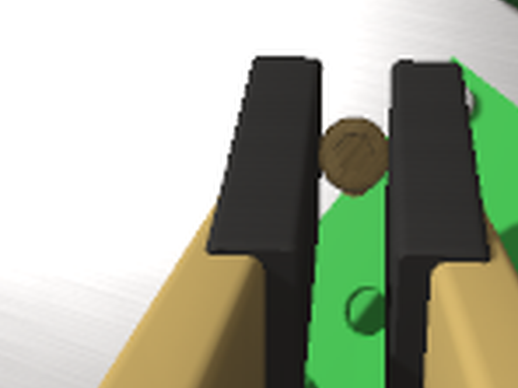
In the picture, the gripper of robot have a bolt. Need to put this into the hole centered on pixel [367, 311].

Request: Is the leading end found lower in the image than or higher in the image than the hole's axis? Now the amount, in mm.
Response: higher, 17.9 mm
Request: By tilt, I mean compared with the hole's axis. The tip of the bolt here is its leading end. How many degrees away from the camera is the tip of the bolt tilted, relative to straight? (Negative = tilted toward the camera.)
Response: 15°
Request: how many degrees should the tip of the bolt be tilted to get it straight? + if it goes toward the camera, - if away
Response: +15°
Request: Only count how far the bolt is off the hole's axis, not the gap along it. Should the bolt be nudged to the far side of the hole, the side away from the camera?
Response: No
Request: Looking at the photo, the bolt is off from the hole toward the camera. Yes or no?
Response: No
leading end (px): (354, 177)
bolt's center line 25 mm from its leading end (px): (354, 152)
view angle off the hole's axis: 15°
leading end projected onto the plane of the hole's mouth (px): (366, 184)
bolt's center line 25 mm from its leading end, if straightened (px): (303, 149)
